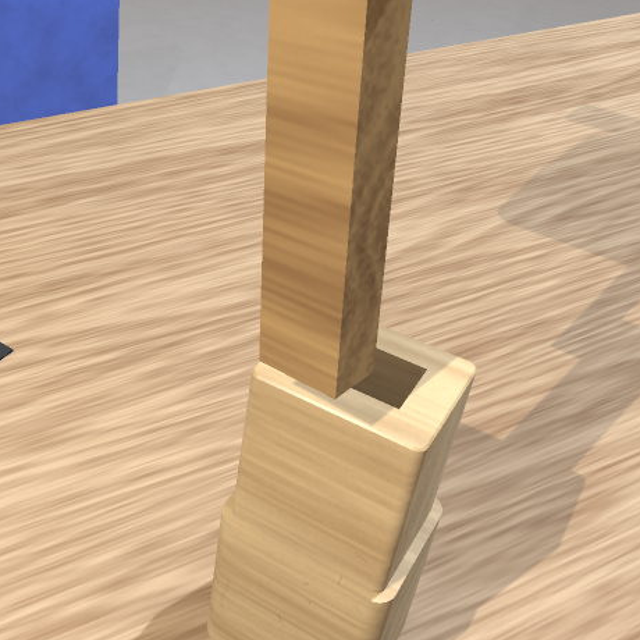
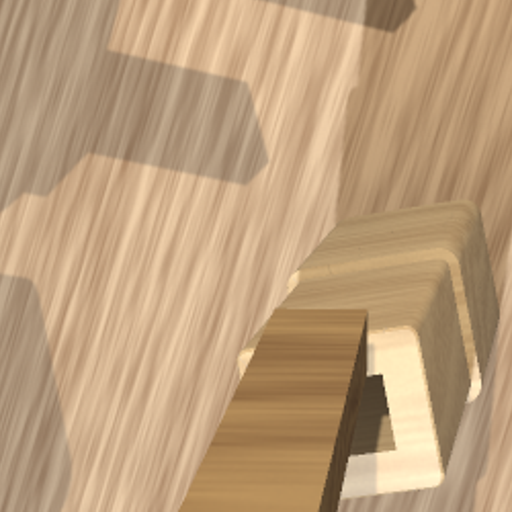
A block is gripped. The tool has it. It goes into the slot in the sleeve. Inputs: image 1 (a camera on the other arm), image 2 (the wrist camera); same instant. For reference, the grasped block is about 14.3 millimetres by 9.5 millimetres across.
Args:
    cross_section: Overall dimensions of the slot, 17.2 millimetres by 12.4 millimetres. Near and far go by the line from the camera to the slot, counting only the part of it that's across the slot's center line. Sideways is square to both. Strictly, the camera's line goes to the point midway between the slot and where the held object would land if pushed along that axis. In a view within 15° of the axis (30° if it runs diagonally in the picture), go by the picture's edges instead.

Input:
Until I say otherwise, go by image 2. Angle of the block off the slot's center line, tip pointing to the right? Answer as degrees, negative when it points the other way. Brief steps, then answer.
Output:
Tip at [321, 339]
30 mm back along its center line: [288, 436]
If it were straight, that would be at [258, 430]
The difference has a component of 28.2 px to the right
At about 7.97 px/mm, that's 28.2 / 7.97 = 3.5 mm
Its rear end leans asin(3.5 / 30) = 7° that way, so its tip points to the left
Final answer: -7
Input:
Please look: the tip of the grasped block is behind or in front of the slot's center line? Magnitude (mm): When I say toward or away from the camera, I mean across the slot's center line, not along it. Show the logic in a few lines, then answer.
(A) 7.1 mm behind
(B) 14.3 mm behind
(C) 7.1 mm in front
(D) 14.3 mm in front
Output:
Image 2: tip at [321, 339], slot at [338, 418]
Image 1: tip at [315, 367], slot at [365, 368]
Let g be the gap along the axis, d the offset away from image 2's camera, and s the offset to the right in image 2
s ≈ -8.8 mm
In image 2 it looks -8.2 mm out along the axis: 0.47 g + 0.88 d + 0.04 s = -8.2
In image 1 it looks -1.7 mm out along the axis: 0.78 g + 0.34 d + 0.53 s = -1.7
Solving: g = 10.0 mm, d = -14.3 mm
Final answer: D
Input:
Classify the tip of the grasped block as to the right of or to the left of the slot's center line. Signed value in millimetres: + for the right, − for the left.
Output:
-8.8
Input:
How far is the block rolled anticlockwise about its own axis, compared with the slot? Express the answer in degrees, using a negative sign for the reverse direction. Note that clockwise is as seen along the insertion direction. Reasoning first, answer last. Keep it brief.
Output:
Across its tip, its midline runs from [274, 338] to [367, 339]
Matched to the slot, that would run from [275, 348] to [366, 330]
So it's rolled about 11° clockwise
Final answer: -11
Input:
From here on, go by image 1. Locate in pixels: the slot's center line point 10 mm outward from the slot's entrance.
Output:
[376, 321]
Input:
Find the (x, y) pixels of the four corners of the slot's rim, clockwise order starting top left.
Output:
[335, 330], [427, 369], [399, 409], [303, 366]
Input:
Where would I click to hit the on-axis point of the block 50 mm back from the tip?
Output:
[337, 38]
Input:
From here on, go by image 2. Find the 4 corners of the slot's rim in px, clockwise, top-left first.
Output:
[281, 388], [382, 373], [396, 450], [295, 463]
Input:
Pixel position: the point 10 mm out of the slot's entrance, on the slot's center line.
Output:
[322, 448]
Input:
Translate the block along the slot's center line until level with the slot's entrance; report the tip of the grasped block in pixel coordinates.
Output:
[336, 315]
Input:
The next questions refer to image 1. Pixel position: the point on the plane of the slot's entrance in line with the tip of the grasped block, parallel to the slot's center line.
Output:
[306, 414]
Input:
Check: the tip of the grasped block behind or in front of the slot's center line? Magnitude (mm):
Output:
in front, 14.8 mm
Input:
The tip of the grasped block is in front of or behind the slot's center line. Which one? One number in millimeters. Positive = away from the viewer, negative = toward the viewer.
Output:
-14.8
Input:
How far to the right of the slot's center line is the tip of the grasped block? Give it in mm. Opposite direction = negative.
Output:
-7.7
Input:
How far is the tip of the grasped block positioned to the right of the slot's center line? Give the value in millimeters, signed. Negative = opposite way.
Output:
-7.7
